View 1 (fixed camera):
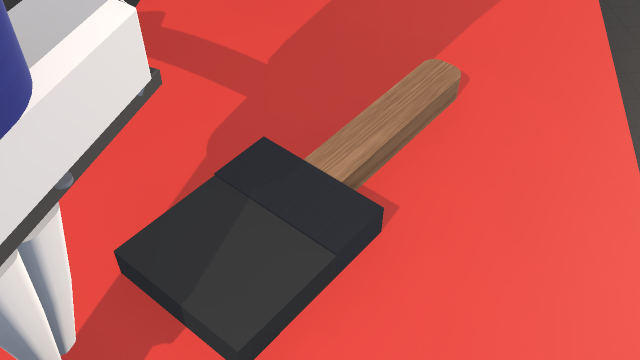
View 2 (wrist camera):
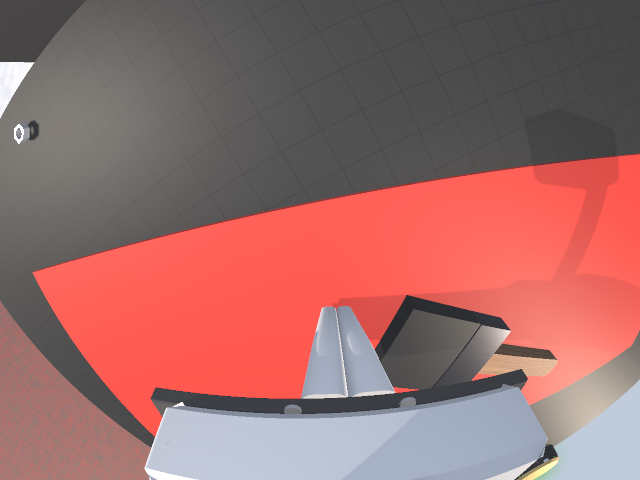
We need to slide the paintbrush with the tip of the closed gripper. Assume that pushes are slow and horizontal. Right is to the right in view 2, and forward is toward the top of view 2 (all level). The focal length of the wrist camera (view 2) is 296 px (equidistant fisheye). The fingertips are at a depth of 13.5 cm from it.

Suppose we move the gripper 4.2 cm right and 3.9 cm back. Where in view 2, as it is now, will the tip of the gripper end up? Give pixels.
(408, 361)

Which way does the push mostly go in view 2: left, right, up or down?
right

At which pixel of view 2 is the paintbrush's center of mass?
(471, 356)

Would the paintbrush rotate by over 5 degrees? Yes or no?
Yes
